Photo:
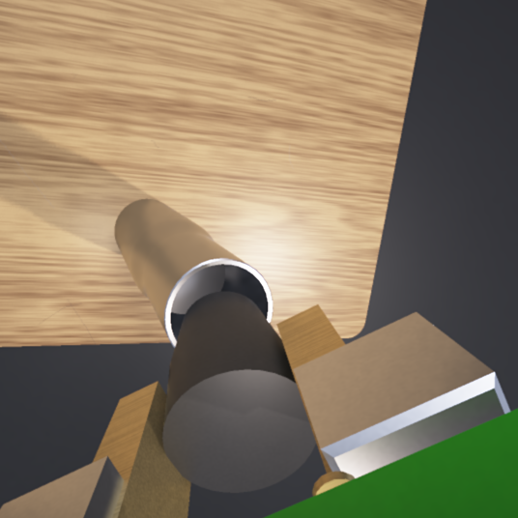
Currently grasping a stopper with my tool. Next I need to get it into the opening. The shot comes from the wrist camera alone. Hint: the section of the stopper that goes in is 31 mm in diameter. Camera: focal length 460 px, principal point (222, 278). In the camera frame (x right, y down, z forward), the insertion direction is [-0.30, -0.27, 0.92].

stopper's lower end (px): (223, 328)
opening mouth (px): (220, 314)
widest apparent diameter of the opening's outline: 103 px
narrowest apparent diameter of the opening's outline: 92 px
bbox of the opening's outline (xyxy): [170, 264, 268, 361]
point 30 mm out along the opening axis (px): (257, 355)
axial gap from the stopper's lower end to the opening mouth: 5 mm
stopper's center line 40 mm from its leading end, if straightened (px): (279, 396)
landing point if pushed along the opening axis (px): (218, 322)
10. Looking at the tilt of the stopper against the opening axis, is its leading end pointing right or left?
right
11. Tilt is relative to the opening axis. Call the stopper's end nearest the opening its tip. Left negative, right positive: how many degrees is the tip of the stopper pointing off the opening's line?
12°
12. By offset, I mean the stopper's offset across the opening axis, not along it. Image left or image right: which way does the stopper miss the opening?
Image left
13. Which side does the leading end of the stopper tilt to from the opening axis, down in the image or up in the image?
up
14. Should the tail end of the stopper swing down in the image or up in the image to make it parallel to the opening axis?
up
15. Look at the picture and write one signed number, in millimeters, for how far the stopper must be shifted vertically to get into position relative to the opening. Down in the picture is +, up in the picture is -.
-3 mm
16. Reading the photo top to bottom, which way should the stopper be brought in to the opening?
Toward the top
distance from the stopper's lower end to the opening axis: 3 mm
